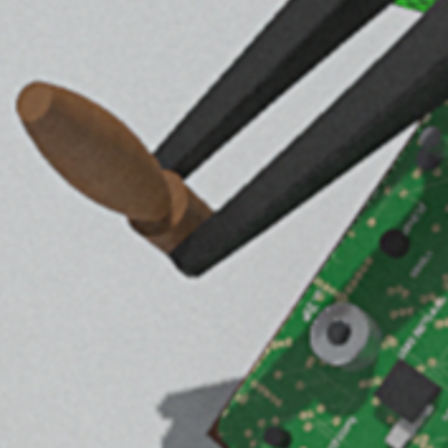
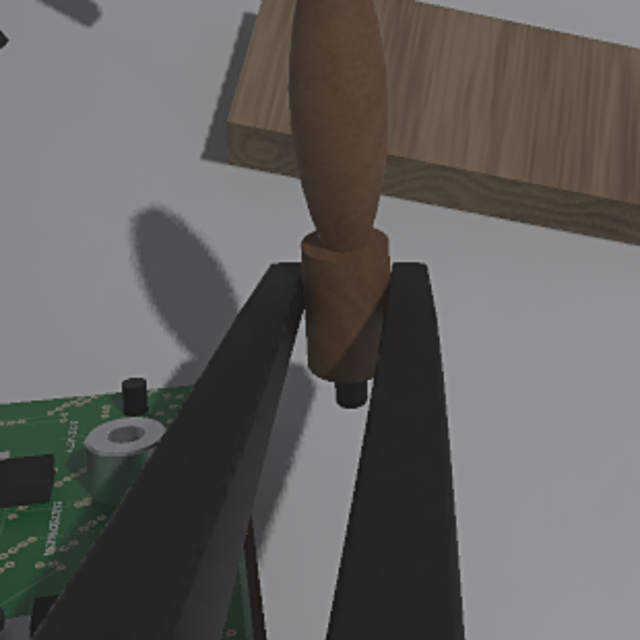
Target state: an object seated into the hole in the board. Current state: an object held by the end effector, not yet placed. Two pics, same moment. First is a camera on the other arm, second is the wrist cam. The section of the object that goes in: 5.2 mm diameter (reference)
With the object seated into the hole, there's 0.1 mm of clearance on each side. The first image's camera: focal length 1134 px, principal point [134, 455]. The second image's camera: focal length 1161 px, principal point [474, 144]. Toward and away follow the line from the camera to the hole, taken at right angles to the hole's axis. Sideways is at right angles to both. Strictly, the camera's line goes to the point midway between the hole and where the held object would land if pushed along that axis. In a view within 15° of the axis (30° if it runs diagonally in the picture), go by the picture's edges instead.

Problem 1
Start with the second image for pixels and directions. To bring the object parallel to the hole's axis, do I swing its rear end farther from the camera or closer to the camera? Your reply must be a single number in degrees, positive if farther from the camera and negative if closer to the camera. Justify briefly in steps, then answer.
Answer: If it were straight, the object would be seen about 64° from end-on
It's seen about 57° from end-on
Its rear end leans 64 - 57 = 7° closer to the camera, so its tip points farther from the camera
Answer: 7
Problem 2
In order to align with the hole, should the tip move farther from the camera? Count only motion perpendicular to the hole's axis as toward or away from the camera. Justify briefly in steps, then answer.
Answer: The second image: tip at [351, 400], hole at [126, 434]
The first image: tip at [212, 251], hole at [338, 333]
Let g be the gap along the axis, d the offset away from the second image's camera, and s the offset to the right in the second image
s ≈ 34.5 mm
In the second image it looks 0.5 mm out along the axis: 0.89 g + 0.45 d - 0.05 s = 0.5
In the first image it looks -3.4 mm across the axis (down is positive): 0.98 d - 0.19 s = -3.4
Solving: g = 0.9 mm, d = 3.2 mm
Answer: No
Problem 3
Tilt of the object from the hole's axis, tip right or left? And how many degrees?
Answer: 2° right
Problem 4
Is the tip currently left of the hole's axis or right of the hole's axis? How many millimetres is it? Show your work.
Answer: Tip at [351, 400], hole at [126, 434]
Gap along the axis ≈ 0.8 mm
Pushed straight in, it lands at [351, 405]
Its miss has a component of 227.0 px right
Scale that way ≈ 6.58 px/mm
Offset = 227.0 / 6.58 = 34.5 mm
Answer: 34.5 mm right
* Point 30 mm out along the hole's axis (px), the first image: [271, 299]
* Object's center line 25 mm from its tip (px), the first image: [161, 209]
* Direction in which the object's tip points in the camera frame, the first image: [0.45, 0.17, 0.87]
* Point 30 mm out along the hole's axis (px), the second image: [112, 245]
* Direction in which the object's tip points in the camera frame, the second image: [0.00, 0.94, 0.35]
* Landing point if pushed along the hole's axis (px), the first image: [214, 252]
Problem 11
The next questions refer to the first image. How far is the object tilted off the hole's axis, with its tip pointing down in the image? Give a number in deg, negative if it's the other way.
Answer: 6
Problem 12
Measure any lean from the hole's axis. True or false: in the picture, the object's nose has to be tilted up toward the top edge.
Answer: True
